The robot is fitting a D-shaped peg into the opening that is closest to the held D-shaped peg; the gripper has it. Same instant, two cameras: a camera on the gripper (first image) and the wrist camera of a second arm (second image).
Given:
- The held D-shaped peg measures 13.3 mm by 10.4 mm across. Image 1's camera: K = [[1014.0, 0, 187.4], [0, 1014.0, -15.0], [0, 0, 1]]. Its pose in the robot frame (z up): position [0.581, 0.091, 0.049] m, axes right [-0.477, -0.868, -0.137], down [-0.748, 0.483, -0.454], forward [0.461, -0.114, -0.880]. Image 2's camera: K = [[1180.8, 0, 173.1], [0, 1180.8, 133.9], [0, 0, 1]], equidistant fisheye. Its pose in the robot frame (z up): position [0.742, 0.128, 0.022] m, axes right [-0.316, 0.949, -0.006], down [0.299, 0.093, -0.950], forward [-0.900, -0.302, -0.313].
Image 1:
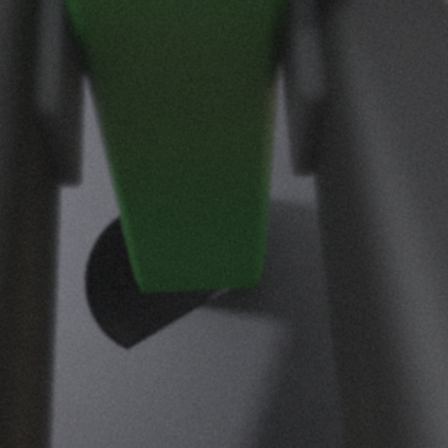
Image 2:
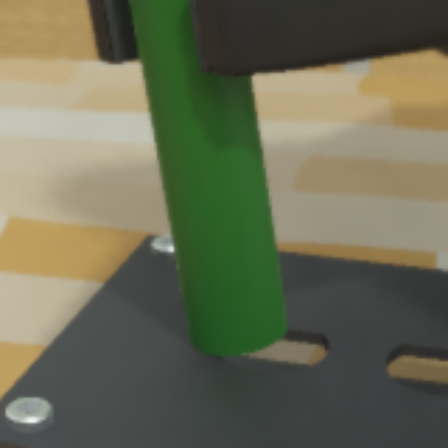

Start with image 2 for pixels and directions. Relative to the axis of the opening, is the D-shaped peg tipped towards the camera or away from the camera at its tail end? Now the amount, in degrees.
Towards, 1°

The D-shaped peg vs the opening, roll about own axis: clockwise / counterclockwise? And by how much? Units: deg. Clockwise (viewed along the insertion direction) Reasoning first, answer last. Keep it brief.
Across its lower end, its midline runs from (212, 348) to (264, 313)
Matched to the opening, that would run from (228, 350) to (248, 312)
So it's rolled about 26° clockwise
Final answer: Clockwise, 26°

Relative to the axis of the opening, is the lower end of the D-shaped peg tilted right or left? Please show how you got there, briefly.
Lower end at (238, 330)
30 mm back along its center line: (204, 119)
If it were straight, that would be at (242, 116)
The difference has a component of 37.3 px left
At about 8.04 px/mm, that's 37.3 / 8.04 = 4.6 mm
Its tail end leans asin(4.6 / 30) = 9° that way, so its lower end points right
Final answer: Right

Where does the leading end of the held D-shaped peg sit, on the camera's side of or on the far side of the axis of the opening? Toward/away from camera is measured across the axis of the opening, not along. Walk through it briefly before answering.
Image 2: lower end at (238, 330), opening at (271, 343)
Image 1: lower end at (197, 251), opening at (158, 276)
Let g be the gap along the axis, d the offset away from image 2's camera, and s the offset to the right in image 2
s ≈ -4.4 mm
In image 2 it looks 1.6 mm out along the axis: 0.88 g + 0.48 d + 0.01 s = 1.6
In image 1 it looks -0.8 mm out along the axis: 0.25 g - 0.97 d - 0.05 s = -0.8
Solving: g = 1.1 mm, d = 1.3 mm
Final answer: Far side
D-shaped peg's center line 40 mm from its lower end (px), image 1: (181, 47)
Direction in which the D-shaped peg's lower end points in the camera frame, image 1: [0.04, 0.56, 0.83]
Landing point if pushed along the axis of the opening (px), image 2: (238, 338)
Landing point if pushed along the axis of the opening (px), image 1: (199, 254)
